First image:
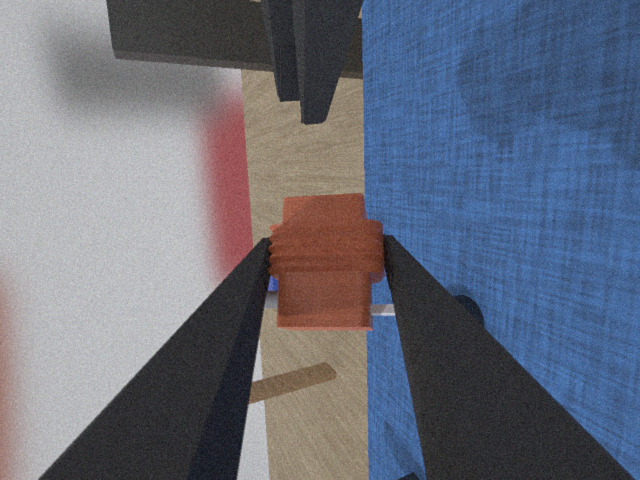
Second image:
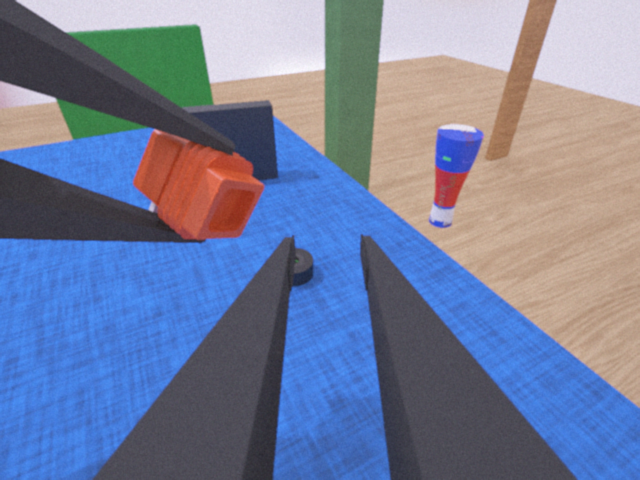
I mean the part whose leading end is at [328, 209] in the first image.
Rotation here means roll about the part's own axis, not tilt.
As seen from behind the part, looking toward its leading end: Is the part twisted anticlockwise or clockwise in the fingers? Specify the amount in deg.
anticlockwise, 9 degrees
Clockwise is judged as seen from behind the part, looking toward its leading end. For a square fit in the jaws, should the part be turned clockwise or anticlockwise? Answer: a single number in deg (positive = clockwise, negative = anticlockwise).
9
